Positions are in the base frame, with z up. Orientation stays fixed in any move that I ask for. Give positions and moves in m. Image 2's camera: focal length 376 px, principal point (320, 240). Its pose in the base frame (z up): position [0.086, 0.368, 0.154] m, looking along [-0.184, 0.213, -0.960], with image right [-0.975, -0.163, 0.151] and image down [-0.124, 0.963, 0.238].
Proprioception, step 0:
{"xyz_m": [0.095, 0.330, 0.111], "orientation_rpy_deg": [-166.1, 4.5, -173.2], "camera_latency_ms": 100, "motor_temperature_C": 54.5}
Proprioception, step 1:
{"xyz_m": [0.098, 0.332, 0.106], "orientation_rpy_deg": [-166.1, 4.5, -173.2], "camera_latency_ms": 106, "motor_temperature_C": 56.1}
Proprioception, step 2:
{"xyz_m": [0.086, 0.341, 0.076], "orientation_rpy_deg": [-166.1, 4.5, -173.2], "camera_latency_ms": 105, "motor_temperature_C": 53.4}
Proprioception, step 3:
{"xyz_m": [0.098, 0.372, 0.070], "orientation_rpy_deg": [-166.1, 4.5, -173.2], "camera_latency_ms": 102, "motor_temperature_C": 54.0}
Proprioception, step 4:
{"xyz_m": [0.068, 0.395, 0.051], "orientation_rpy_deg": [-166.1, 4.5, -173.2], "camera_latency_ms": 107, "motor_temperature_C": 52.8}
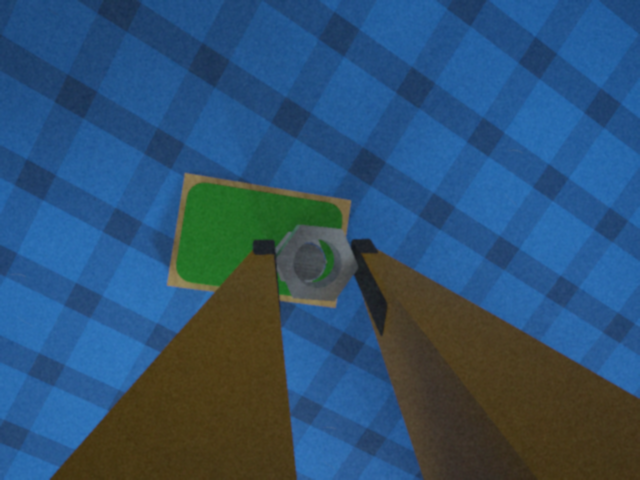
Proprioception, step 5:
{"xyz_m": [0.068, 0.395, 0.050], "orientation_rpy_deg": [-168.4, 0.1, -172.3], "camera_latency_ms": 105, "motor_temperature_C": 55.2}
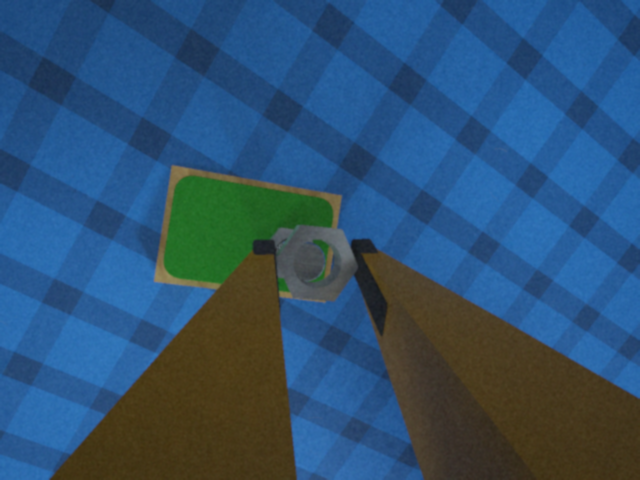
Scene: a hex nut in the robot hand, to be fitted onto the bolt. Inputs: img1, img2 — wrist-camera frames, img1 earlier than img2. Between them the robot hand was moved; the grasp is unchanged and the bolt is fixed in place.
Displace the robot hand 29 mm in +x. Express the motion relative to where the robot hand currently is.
[0.029, 0.000, 0.000]

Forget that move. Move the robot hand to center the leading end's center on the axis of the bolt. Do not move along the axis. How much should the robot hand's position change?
[0.002, 0.001, 0.000]

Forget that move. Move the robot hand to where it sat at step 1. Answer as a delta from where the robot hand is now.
[0.030, -0.063, 0.056]

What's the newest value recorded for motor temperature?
55.2 C
